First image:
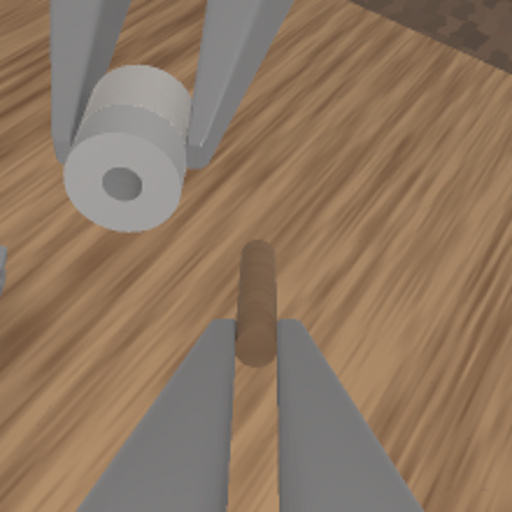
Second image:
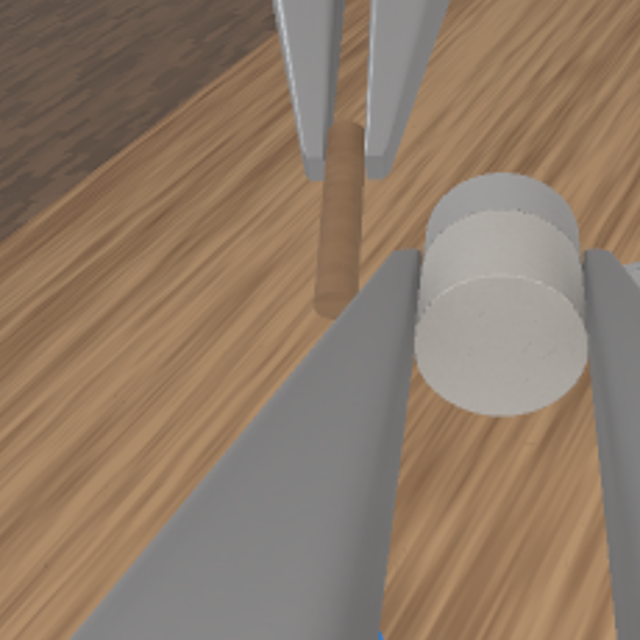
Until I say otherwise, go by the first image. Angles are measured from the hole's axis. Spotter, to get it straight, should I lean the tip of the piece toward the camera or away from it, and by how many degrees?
Toward the camera, 16°

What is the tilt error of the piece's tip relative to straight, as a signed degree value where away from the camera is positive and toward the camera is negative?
+16°

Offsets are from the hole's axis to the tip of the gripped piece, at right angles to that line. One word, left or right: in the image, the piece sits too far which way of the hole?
right

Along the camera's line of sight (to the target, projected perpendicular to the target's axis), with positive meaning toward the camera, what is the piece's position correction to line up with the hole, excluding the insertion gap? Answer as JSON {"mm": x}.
{"mm": 8}

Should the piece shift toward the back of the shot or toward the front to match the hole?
Toward the front

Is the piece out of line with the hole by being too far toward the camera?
No
